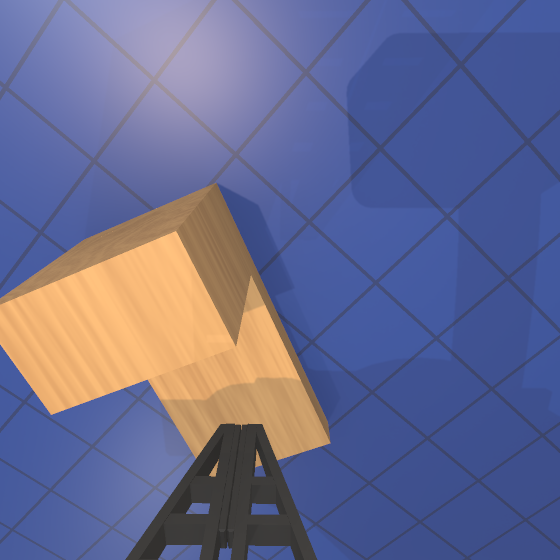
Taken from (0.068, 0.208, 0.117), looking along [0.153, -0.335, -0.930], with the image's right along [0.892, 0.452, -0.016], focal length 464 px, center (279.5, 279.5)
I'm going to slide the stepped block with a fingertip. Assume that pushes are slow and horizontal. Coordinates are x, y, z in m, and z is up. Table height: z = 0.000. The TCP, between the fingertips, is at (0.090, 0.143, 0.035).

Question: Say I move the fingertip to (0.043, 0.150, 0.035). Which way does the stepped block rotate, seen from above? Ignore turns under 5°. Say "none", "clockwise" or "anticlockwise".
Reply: clockwise

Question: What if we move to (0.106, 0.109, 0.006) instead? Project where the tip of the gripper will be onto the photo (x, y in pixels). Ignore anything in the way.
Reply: (249, 466)

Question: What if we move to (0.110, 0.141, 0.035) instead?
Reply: (317, 471)

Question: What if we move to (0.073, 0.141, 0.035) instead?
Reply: (162, 407)

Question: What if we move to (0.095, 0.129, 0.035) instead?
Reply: (232, 482)

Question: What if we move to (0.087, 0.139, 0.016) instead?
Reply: (229, 386)
